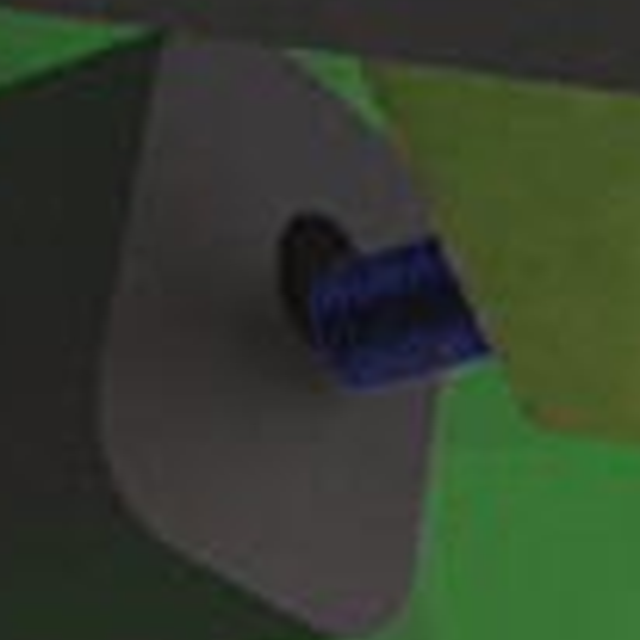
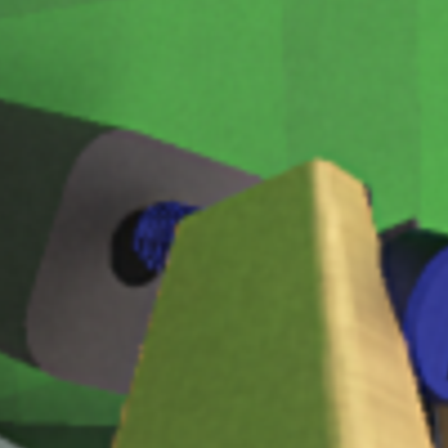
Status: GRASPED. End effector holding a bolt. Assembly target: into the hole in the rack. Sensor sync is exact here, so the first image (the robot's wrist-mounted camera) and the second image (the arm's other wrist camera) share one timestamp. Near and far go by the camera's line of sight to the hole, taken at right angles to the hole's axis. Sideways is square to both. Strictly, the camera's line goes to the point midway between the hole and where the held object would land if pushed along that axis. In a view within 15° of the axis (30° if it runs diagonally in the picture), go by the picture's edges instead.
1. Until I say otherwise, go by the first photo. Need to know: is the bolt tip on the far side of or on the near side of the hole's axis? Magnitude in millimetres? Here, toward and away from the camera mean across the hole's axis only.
0.3 mm to the far side
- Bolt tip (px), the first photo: [346, 327]
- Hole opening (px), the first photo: [324, 283]
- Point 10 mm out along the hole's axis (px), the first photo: [498, 237]
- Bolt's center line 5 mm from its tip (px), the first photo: [431, 303]
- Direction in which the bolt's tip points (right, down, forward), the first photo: [-0.84, 0.10, 0.54]
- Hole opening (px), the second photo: [140, 248]
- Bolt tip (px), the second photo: [161, 234]
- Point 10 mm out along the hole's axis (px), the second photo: [221, 274]
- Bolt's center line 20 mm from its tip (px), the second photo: [327, 283]
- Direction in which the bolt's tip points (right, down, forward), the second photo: [-0.60, -0.09, 0.79]
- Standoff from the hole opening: 0.3 mm
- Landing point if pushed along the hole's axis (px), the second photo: [159, 234]
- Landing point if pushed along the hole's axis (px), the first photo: [341, 328]
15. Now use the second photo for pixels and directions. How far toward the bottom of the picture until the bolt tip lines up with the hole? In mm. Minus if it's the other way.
1.6
